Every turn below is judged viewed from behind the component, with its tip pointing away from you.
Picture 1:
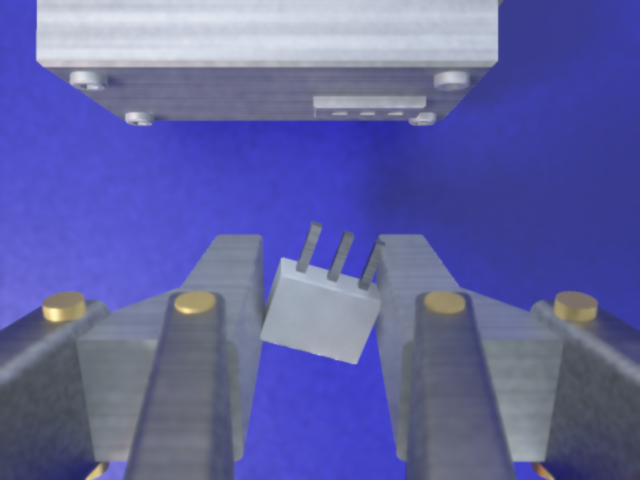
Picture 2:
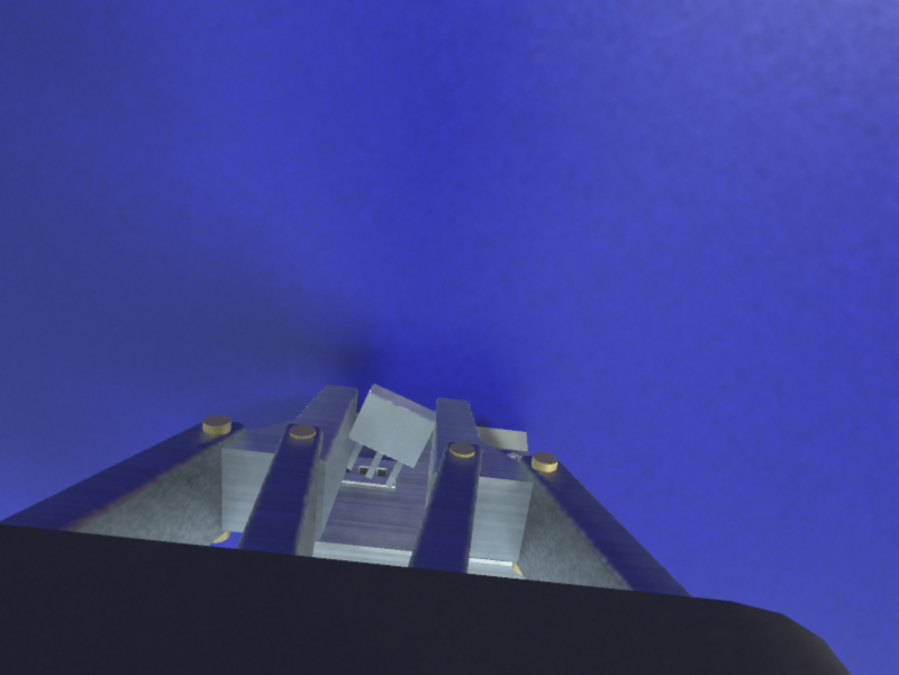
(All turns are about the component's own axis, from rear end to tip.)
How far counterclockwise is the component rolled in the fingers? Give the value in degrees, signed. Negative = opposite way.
-2

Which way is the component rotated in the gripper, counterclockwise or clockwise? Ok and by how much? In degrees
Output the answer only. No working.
2° clockwise
